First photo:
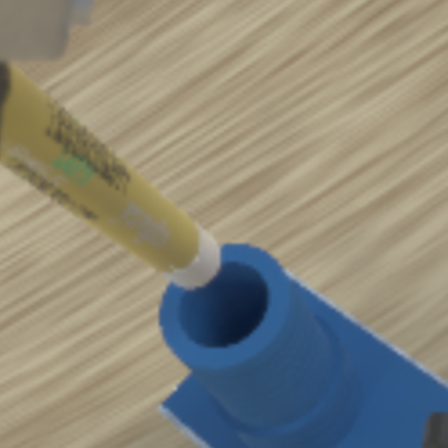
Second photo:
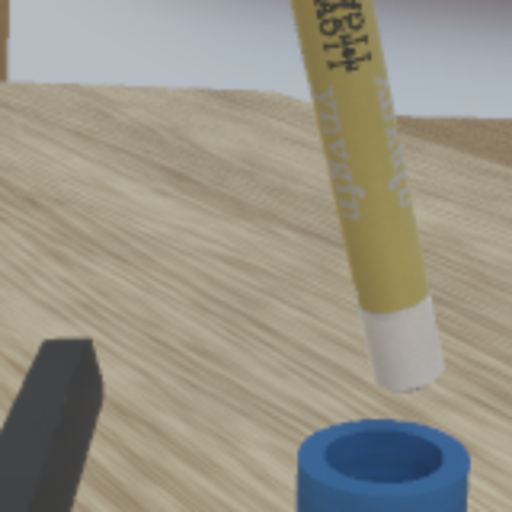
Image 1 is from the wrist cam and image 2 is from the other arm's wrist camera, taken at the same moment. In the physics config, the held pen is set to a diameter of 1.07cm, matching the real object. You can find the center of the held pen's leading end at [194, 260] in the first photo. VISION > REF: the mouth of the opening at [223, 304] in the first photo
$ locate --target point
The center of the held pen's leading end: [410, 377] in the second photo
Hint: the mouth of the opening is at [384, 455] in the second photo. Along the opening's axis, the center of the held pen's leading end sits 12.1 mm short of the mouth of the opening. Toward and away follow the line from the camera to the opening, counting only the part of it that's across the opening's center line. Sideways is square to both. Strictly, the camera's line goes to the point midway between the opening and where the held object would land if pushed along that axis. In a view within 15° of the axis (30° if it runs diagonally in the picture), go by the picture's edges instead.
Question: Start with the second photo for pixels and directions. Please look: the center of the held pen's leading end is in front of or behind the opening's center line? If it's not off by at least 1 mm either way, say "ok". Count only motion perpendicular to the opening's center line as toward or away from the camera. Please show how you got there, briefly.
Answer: The second photo: leading end at [410, 377], opening at [384, 455]
The first photo: leading end at [194, 260], opening at [223, 304]
Let g be the gap along the axis, d the offset away from the second photo's camera, and s the offset to the right in the second photo
s ≈ 3.2 mm
In the second photo it looks 11.8 mm out along the axis: 0.9 g + 0.44 d = 11.8
In the first photo it looks 0.7 mm across the axis (right is positive): -0.7 d + 0.72 s = 0.7
Solving: g = 12.0 mm, d = 2.3 mm
Answer: behind
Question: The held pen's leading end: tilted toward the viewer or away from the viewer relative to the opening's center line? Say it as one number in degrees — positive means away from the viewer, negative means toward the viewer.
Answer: +6
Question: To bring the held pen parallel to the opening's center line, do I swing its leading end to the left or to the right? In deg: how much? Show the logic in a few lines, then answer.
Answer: Leading end at [410, 377]
50 mm back along its center line: [343, 55]
If it were straight, that would be at [429, 43]
The difference has a component of 84.3 px to the left
At about 7.42 px/mm, that's 84.3 / 7.42 = 11.4 mm
Its tail end leans asin(11.4 / 50) = 13° that way, so its leading end points to the right
Answer: left, 13 deg
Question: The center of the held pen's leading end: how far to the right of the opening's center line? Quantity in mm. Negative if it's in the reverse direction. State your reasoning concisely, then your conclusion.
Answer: Leading end at [410, 377], opening at [384, 455]
Gap along the axis ≈ 12.1 mm
Pushed straight in, it lands at [406, 449]
Its miss has a component of 21.4 px to the right
Scale that way ≈ 6.59 px/mm
Offset = 21.4 / 6.59 = 3.2 mm
Answer: +3.2
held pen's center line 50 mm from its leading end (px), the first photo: [92, 182]
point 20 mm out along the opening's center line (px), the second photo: [390, 332]
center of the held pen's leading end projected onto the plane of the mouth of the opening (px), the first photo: [215, 288]
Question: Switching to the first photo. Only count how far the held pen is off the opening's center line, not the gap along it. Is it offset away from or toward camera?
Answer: Away
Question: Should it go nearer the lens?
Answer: Yes
